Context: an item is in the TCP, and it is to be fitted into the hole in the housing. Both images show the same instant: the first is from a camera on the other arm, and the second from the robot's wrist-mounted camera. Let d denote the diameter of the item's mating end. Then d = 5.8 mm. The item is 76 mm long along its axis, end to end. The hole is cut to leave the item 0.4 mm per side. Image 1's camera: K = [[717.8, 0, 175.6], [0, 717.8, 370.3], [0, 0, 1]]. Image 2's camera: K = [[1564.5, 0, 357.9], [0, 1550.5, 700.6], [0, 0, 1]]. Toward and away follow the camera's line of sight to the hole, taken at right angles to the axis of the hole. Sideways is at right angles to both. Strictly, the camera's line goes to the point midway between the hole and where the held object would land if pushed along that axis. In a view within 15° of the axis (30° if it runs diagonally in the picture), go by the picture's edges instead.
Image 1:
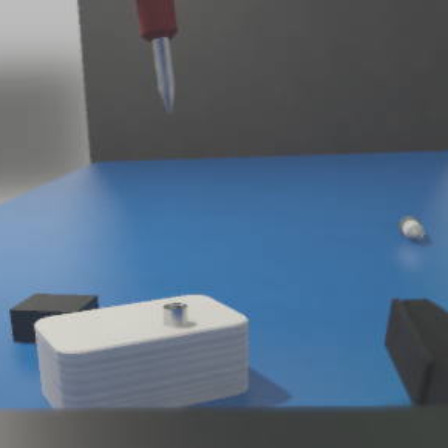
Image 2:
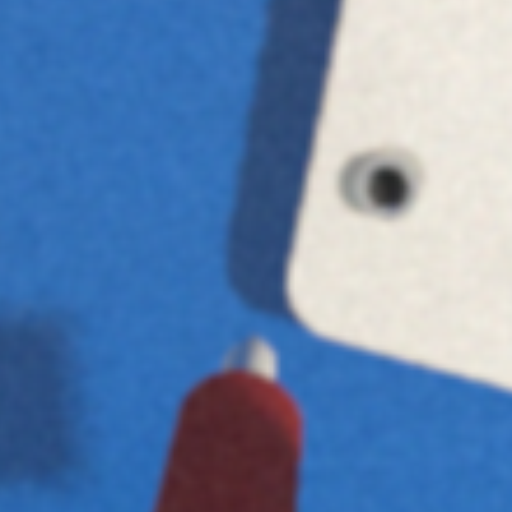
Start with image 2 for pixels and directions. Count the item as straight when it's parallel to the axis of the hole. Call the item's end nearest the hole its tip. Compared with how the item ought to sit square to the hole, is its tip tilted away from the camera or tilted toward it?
Away from the camera
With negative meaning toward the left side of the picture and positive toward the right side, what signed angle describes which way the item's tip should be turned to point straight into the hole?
+8°
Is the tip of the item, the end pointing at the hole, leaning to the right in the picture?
No
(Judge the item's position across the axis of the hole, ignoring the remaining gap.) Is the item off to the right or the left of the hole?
It's off to the left.
